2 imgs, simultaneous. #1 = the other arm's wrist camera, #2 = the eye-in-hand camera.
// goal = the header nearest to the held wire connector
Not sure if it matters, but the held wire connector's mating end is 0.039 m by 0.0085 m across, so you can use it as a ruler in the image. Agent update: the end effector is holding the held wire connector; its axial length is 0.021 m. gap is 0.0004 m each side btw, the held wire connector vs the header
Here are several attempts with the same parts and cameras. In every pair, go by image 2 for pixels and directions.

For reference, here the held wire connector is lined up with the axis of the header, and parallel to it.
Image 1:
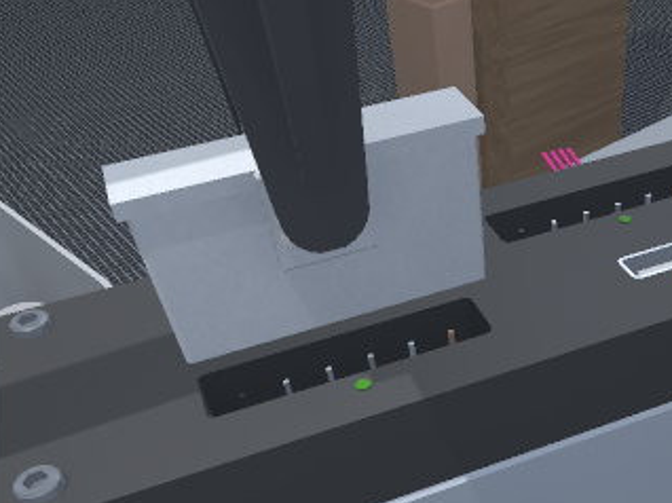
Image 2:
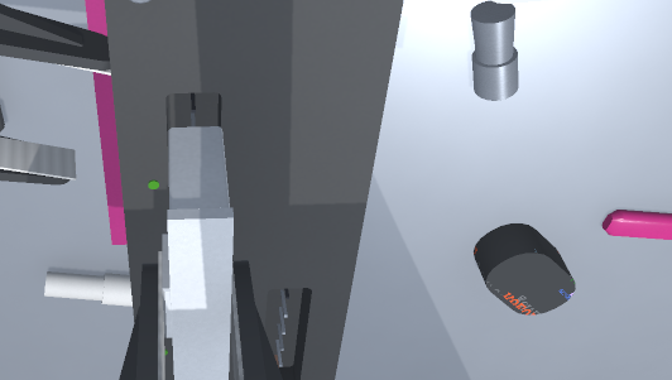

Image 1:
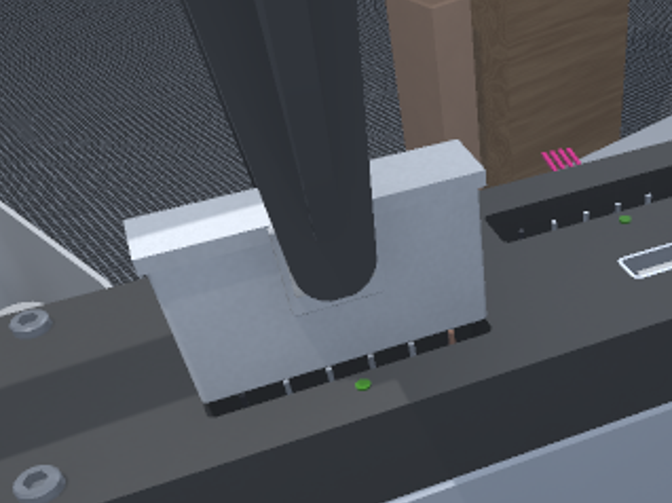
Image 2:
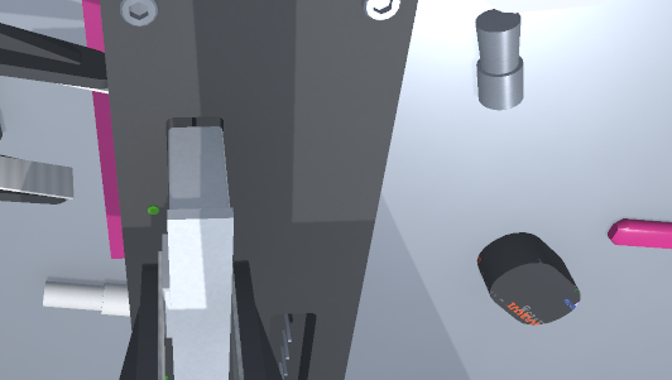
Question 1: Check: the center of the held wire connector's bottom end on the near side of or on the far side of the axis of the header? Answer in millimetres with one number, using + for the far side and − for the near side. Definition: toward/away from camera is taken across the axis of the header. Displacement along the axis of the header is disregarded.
-0.2
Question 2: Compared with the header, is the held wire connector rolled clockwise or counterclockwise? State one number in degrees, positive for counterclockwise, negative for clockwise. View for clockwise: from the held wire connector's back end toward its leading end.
0
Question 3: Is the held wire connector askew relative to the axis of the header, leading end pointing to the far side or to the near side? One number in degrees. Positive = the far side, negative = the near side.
0
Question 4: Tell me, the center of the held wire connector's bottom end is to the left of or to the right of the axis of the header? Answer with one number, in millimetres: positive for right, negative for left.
0.0
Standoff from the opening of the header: 2.0 mm

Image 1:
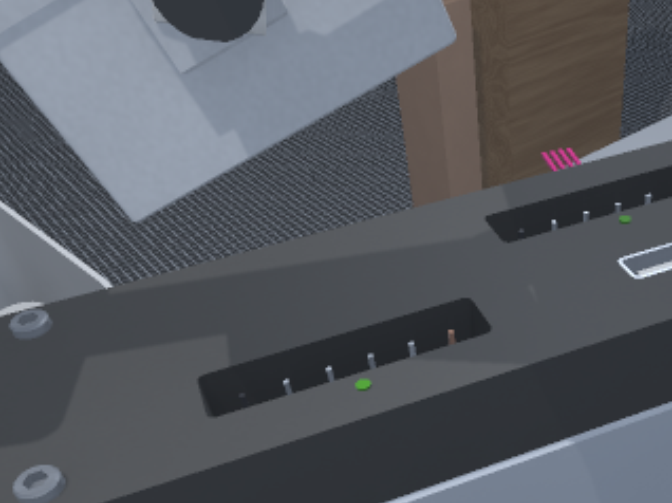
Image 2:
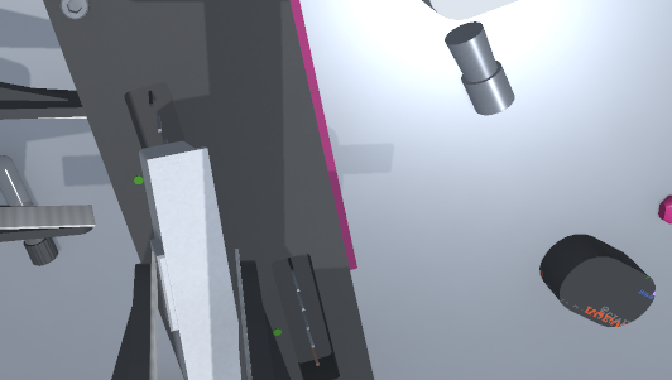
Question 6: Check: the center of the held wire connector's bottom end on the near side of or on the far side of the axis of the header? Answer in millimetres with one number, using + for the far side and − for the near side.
-0.2
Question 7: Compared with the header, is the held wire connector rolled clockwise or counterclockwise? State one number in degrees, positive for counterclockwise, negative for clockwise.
-8
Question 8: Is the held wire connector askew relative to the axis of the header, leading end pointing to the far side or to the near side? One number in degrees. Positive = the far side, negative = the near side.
20
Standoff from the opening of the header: 31.8 mm

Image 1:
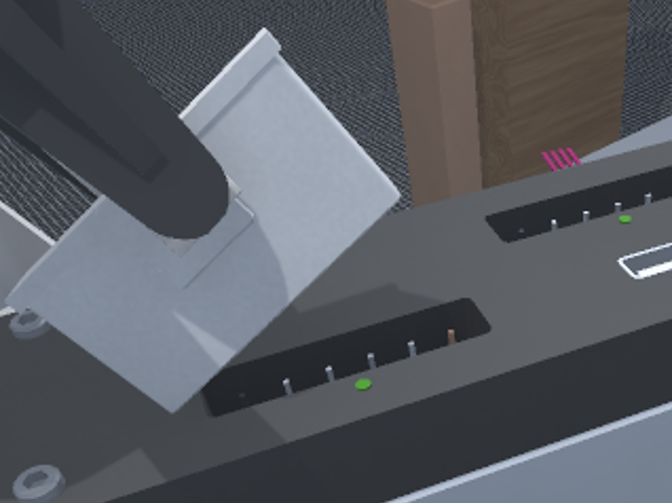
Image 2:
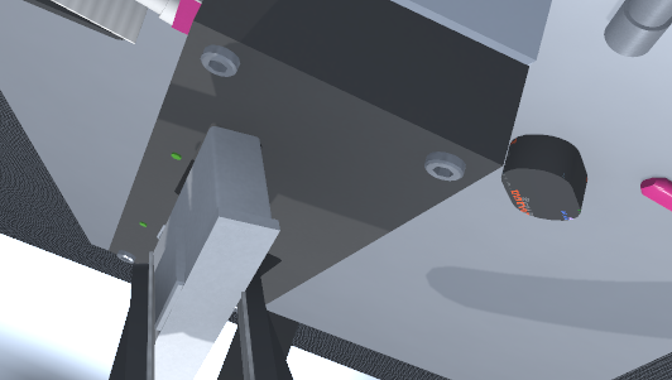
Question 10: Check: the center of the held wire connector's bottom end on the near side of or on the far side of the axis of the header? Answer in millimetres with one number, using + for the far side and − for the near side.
-6.3
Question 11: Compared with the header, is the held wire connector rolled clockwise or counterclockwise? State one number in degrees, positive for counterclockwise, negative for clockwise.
-3
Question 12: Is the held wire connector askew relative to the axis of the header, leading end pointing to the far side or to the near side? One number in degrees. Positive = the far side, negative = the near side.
30
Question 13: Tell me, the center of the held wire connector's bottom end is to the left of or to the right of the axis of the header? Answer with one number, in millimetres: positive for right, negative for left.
0.2
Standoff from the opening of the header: 11.2 mm

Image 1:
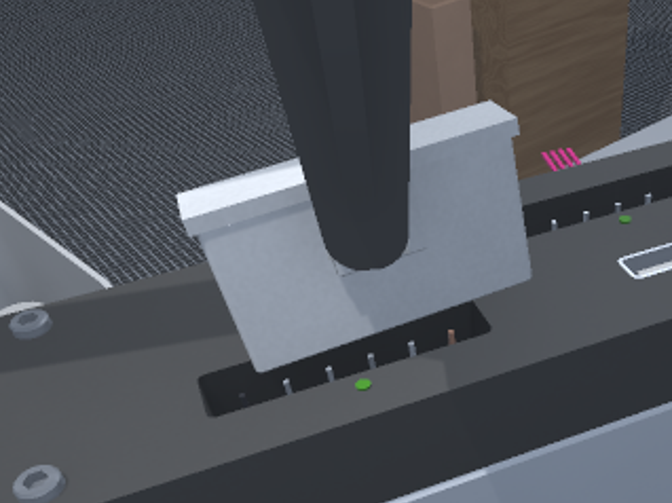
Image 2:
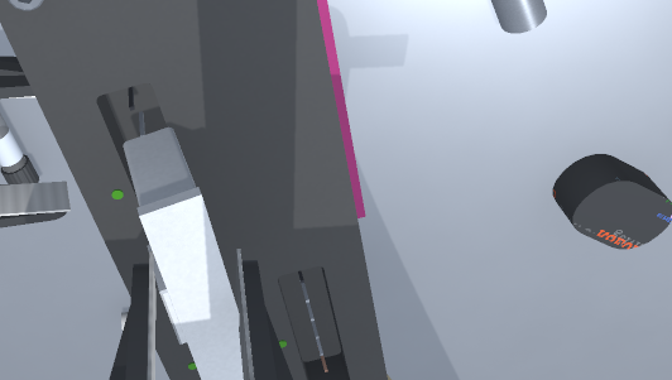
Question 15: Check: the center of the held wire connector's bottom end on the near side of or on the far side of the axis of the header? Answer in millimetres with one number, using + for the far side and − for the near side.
6.9
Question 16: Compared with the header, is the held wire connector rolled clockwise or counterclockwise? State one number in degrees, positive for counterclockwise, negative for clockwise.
-1
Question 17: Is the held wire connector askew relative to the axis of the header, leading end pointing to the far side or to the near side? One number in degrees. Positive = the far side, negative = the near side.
5
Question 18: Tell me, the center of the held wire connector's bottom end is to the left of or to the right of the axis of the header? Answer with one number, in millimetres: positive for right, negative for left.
2.7
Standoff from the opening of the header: 3.6 mm
